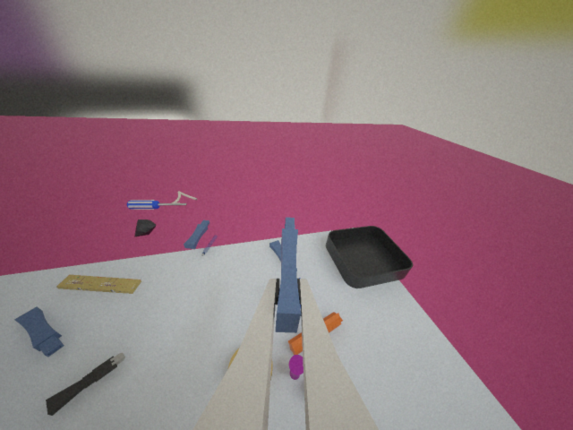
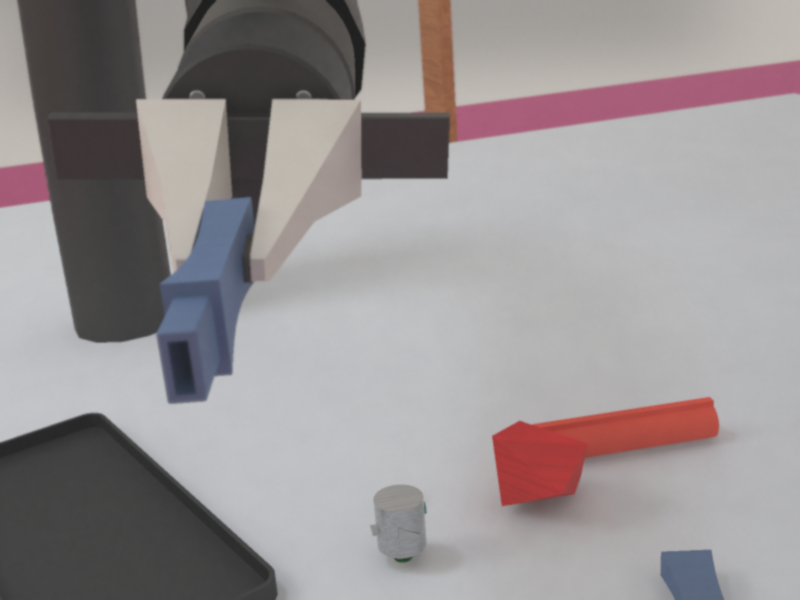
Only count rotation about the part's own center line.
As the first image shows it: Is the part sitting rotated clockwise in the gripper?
Yes
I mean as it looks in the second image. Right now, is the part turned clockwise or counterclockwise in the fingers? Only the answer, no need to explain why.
Counterclockwise
